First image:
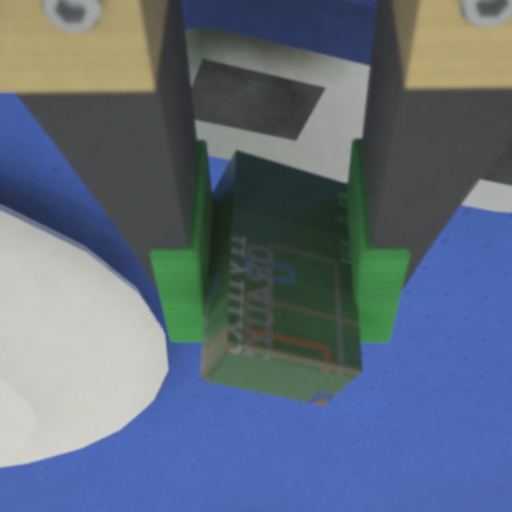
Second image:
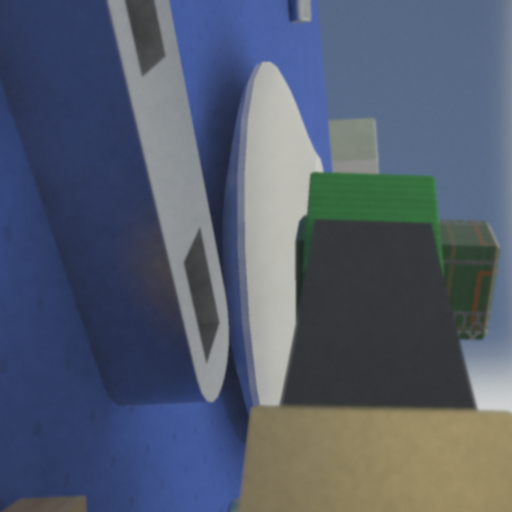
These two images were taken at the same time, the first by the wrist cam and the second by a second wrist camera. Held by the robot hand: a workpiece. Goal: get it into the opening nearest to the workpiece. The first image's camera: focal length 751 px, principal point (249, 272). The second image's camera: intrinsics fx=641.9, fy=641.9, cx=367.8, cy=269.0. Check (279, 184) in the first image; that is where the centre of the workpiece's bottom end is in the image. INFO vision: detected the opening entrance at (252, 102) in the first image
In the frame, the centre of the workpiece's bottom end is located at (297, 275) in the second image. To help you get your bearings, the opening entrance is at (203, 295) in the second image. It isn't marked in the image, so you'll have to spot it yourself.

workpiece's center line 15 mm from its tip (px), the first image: (280, 279)
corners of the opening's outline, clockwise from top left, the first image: (202, 58), (326, 87), (296, 141), (180, 116)
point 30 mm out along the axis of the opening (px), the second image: (404, 285)
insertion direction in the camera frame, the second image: [-1.00, 0.05, 0.01]
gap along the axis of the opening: 14 mm
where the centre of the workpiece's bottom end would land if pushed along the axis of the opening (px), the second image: (199, 279)
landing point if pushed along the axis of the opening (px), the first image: (271, 106)
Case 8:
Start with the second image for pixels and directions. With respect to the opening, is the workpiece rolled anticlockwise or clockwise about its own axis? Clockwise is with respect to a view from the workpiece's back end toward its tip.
clockwise
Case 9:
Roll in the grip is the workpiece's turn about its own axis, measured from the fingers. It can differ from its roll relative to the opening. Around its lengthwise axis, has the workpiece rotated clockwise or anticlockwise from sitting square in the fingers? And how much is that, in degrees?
clockwise, 24 deg
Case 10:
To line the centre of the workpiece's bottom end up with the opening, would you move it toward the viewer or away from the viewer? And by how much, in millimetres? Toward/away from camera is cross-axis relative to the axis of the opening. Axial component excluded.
away, 1 mm
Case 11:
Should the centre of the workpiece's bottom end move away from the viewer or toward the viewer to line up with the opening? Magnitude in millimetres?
away, 1 mm
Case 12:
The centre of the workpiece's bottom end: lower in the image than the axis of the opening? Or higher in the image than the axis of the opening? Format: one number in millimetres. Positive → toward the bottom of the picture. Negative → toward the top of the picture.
-2
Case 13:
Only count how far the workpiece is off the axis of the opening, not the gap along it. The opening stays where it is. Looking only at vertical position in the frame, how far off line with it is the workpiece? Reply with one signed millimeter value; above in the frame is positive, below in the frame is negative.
+2 mm
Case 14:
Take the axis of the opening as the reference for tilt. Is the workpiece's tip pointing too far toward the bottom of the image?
No
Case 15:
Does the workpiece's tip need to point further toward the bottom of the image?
Yes
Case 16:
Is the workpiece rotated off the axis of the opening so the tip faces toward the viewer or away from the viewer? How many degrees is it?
toward, 3 deg
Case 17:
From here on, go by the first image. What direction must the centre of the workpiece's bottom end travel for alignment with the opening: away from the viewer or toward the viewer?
toward
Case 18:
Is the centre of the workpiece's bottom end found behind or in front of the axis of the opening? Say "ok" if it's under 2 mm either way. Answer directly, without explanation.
ok
